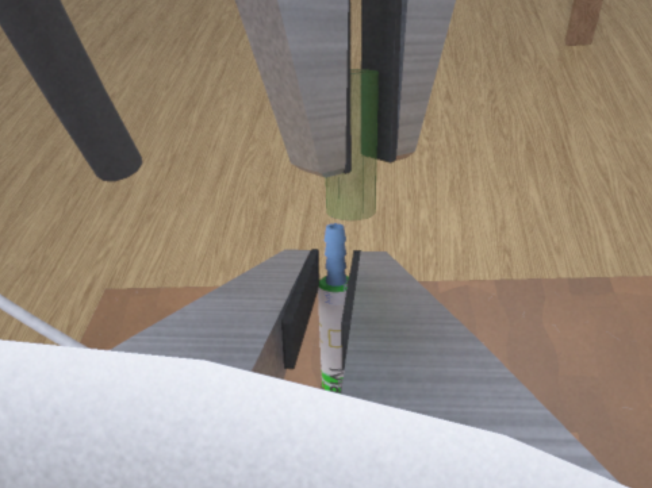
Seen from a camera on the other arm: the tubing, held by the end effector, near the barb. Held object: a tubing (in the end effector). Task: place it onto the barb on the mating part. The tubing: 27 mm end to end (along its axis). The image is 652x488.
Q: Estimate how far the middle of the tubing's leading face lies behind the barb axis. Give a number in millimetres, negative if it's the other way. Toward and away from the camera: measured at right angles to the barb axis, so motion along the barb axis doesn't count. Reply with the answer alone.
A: 0.2
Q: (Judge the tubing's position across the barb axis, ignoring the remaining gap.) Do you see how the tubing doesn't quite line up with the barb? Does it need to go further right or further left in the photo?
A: It needs to go further left.
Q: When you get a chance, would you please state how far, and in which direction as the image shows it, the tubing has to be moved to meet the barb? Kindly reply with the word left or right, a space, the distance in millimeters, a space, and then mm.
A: left 3.4 mm
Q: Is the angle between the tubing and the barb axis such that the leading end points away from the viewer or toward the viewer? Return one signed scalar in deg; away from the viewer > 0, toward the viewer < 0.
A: 0
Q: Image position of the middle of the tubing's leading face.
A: [351, 212]
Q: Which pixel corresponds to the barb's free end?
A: [335, 226]
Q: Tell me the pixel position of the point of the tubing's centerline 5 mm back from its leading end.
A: [351, 189]
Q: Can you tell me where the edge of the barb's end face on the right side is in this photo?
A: [343, 226]
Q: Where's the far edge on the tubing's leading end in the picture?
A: [350, 204]
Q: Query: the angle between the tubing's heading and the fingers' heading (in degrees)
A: 0°
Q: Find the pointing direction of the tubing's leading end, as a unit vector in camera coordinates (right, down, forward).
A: [-0.01, 0.88, 0.47]
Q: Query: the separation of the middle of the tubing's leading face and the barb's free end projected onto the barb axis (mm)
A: 3.0 mm
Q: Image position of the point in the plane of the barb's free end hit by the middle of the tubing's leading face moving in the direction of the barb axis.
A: [351, 226]
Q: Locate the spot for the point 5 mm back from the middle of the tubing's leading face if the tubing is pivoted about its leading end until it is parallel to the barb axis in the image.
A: [351, 189]
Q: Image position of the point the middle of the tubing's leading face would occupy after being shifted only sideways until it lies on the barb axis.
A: [334, 213]
